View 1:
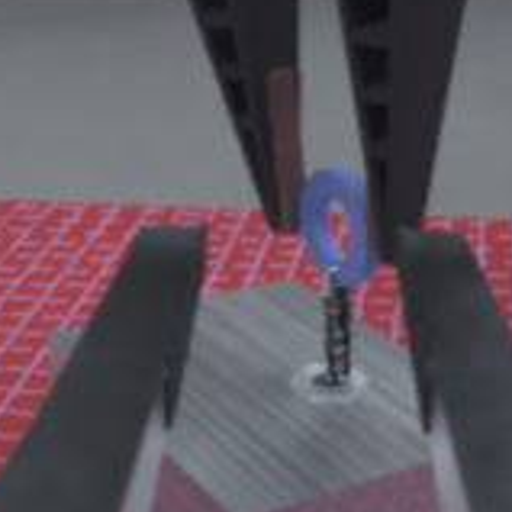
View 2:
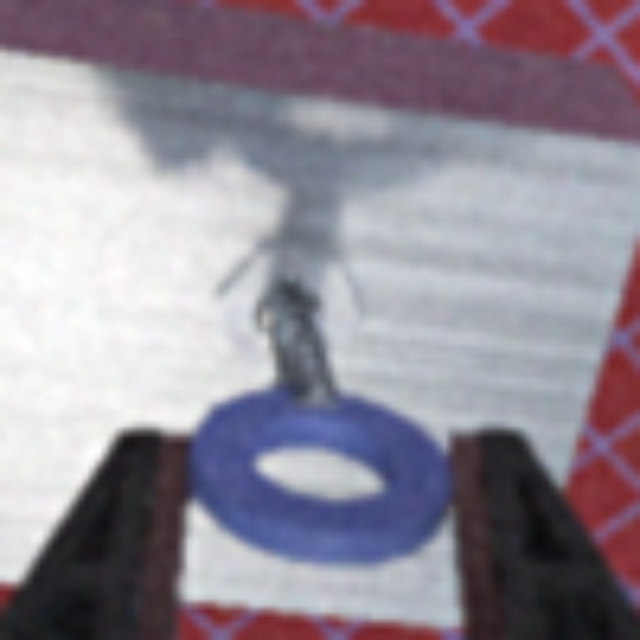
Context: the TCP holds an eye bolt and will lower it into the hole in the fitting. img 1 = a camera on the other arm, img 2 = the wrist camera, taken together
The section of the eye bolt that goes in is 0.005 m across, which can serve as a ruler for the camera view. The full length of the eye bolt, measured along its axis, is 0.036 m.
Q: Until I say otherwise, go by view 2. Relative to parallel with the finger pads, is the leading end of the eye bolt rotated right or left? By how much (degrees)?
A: left, 5.6°
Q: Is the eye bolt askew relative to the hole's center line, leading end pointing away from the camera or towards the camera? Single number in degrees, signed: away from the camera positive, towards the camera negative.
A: -0.2
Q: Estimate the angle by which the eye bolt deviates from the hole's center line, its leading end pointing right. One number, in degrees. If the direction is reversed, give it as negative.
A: -1.4
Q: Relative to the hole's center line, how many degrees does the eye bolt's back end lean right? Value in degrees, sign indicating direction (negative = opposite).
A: 1.4
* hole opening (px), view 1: (329, 378)
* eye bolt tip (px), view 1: (336, 375)
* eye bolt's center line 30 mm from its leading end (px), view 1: (339, 203)
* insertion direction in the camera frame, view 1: [0.01, 0.94, 0.35]
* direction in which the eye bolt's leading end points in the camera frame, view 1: [-0.01, 0.93, 0.36]
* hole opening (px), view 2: (289, 314)
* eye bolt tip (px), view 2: (290, 300)
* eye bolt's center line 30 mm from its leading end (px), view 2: (325, 504)
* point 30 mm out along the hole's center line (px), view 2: (313, 520)
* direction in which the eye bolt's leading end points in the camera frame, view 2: [-0.10, -0.49, 0.87]
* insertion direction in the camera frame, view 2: [-0.07, -0.49, 0.87]
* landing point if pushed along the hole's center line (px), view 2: (289, 298)
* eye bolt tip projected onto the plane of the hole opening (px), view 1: (336, 376)
